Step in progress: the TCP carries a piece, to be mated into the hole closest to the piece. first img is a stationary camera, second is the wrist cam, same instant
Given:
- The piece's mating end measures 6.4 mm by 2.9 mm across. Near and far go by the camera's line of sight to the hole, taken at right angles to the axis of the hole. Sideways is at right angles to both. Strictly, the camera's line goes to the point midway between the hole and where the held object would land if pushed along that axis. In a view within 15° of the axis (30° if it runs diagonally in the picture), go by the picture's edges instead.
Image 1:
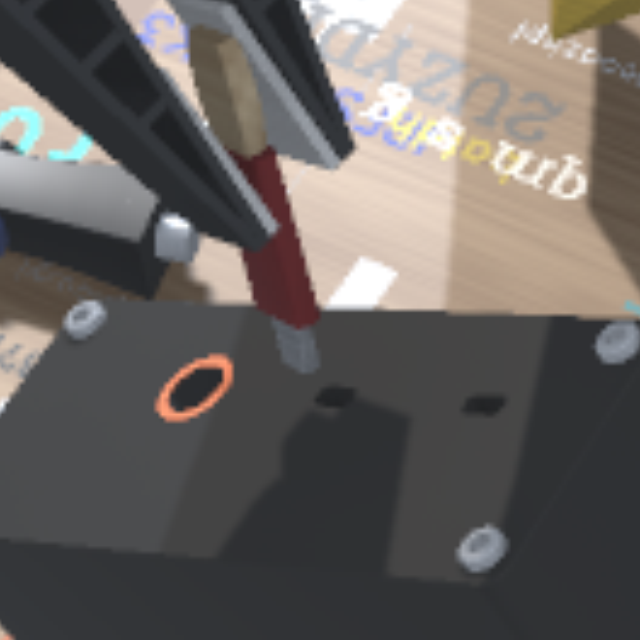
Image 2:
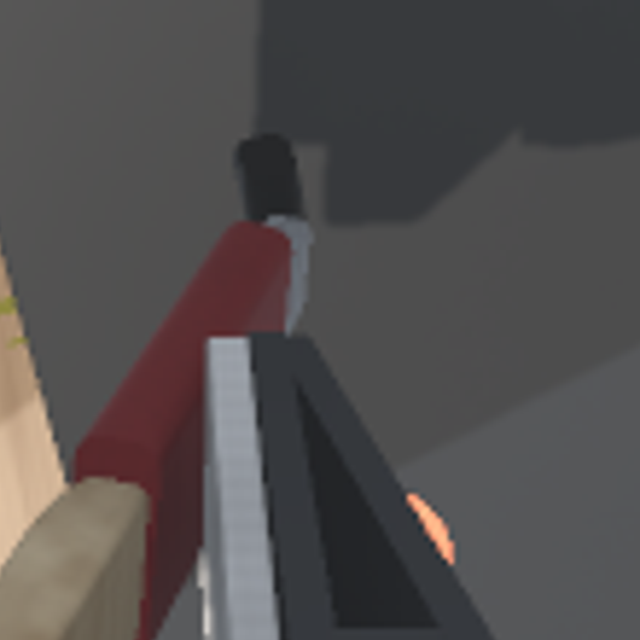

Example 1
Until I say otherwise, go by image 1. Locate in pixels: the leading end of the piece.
(302, 364)
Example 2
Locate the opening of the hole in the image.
(335, 396)
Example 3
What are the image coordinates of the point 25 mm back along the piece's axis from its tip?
(259, 207)
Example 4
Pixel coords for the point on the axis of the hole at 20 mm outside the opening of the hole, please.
(261, 296)
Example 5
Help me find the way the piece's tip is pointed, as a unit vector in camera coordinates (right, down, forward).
[0.18, 0.81, 0.56]
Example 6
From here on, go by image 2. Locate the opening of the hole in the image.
(270, 188)
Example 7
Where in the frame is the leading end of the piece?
(284, 264)
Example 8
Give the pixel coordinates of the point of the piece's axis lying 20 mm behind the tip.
(194, 414)
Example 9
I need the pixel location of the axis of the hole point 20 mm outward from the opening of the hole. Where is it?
(293, 359)
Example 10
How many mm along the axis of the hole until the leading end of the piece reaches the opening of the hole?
6.6 mm
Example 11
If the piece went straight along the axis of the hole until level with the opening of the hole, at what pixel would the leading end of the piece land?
(277, 212)
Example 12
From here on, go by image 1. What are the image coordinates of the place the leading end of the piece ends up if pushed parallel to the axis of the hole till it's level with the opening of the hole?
(326, 396)
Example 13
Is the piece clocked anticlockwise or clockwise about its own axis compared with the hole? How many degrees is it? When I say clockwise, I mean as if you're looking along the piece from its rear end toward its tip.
16 degrees clockwise
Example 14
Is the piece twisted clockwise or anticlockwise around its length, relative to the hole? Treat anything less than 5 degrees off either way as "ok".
clockwise
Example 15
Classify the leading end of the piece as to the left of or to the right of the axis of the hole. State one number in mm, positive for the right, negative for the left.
-1.0
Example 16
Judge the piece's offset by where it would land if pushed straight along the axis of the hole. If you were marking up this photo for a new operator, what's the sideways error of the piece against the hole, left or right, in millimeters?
Left, 1.0 mm
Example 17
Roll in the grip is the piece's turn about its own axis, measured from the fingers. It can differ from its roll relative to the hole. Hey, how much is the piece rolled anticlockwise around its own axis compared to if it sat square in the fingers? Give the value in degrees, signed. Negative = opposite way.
-3
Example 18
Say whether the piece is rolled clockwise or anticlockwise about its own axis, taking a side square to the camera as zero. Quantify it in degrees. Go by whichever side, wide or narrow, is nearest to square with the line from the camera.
Can't tell exactly from this view: probably between 9 degrees anticlockwise and 55 degrees anticlockwise. A closer look or another angle would help.
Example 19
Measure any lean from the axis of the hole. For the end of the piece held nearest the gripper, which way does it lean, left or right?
right
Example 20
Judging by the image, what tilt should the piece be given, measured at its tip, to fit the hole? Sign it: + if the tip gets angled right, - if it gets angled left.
18°
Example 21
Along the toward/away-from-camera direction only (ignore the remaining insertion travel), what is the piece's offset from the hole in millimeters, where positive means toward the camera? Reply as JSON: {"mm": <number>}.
{"mm": -1.4}
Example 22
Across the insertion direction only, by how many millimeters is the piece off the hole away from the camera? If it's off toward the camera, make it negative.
+1.4 mm
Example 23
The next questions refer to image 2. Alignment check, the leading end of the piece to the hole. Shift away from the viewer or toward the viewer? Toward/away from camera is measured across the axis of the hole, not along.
toward
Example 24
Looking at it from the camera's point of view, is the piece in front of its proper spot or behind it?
behind
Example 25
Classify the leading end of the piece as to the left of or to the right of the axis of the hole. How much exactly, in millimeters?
0.2 mm right
